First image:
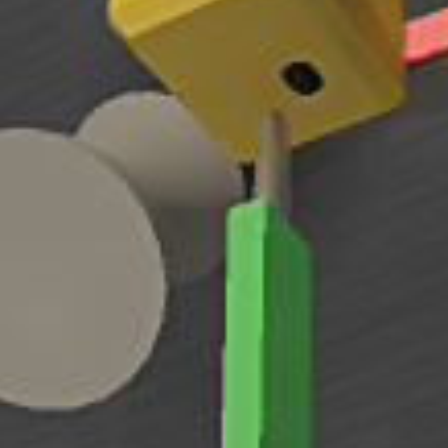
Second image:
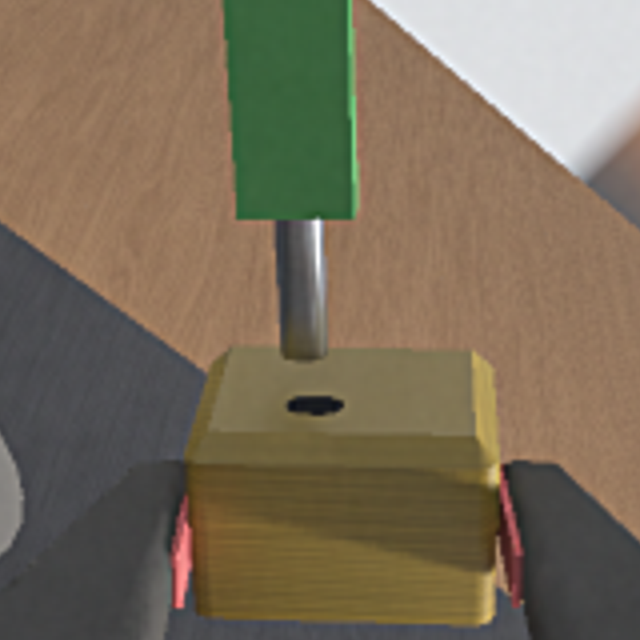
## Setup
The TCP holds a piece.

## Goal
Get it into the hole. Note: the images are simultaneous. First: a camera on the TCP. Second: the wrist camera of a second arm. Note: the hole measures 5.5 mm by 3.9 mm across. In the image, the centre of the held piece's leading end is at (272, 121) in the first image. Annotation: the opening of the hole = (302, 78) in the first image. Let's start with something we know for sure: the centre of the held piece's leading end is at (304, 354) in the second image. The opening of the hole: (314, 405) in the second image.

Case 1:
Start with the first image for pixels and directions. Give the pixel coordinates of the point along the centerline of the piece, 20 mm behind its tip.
(270, 268)

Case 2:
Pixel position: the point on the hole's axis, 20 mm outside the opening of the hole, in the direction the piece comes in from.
(302, 222)

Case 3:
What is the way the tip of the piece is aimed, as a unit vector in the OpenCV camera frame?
[0.04, -0.91, 0.42]

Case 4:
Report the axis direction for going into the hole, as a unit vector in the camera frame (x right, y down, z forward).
[0.03, -0.89, 0.45]

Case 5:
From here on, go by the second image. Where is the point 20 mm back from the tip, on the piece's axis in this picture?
(295, 159)

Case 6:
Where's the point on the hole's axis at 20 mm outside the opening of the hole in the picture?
(311, 211)

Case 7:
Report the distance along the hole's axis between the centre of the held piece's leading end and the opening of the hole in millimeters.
3.3 mm

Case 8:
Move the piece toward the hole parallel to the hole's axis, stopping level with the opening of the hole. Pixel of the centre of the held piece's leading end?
(305, 384)

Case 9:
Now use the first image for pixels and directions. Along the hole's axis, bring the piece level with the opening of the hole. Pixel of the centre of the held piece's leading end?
(272, 99)

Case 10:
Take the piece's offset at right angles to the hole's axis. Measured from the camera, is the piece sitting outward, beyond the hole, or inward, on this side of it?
Outward

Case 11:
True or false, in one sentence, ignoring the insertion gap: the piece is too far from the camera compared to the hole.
True, it is too far from the camera.

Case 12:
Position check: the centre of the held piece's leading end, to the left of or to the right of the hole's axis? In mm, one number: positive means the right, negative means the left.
-3.4

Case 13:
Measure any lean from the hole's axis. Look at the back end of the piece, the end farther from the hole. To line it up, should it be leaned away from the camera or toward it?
Toward it

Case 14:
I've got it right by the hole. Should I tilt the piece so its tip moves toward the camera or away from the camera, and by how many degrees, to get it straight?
Tip away from the camera, 2°
